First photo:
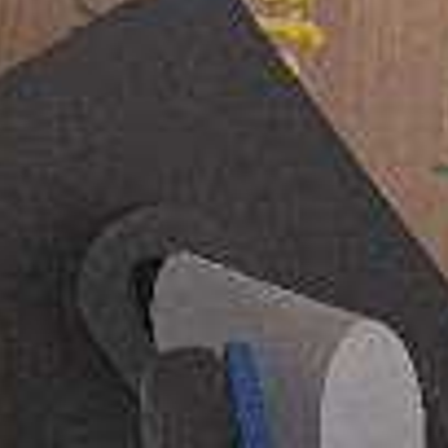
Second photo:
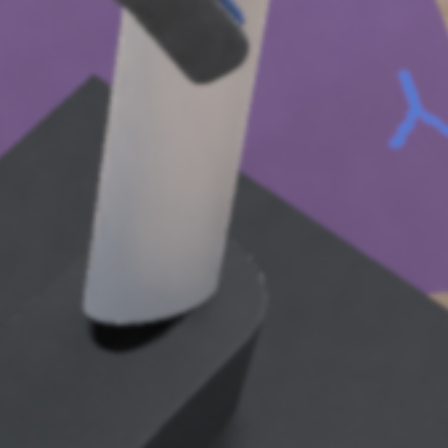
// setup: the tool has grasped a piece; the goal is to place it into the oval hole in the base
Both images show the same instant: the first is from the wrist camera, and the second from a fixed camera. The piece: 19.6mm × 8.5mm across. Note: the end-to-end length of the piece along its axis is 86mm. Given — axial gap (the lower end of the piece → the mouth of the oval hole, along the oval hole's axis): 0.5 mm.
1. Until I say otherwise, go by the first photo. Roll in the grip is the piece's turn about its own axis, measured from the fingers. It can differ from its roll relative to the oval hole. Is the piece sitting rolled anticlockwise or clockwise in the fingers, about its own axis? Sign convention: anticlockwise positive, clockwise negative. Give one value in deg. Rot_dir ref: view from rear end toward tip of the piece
9

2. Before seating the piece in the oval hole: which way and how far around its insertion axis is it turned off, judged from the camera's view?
clockwise 32°

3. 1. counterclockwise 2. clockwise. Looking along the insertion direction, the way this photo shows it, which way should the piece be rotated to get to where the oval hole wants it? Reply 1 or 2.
1

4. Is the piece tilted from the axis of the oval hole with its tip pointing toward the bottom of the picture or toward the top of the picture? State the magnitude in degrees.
2 degrees up

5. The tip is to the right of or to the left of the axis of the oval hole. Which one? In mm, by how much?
0 mm

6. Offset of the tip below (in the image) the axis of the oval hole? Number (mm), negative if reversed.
0

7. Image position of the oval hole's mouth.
(183, 317)

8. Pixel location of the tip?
(182, 314)

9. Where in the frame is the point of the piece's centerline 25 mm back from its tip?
(218, 337)

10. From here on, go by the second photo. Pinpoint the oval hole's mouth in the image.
(147, 299)

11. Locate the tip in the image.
(150, 295)

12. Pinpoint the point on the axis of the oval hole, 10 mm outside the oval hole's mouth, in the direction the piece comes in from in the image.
(158, 255)

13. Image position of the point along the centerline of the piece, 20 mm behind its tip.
(165, 199)

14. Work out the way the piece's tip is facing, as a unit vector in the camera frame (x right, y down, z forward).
[0.00, 0.69, 0.73]

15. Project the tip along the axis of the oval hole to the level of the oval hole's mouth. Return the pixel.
(149, 297)

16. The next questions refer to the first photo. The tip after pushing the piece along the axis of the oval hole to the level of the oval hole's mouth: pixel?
(181, 314)

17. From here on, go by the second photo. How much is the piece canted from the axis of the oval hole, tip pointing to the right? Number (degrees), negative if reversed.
3

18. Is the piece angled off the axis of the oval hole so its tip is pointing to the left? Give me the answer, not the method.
no

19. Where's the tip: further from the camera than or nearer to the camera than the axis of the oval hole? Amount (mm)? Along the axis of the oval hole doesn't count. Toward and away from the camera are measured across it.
1 mm further
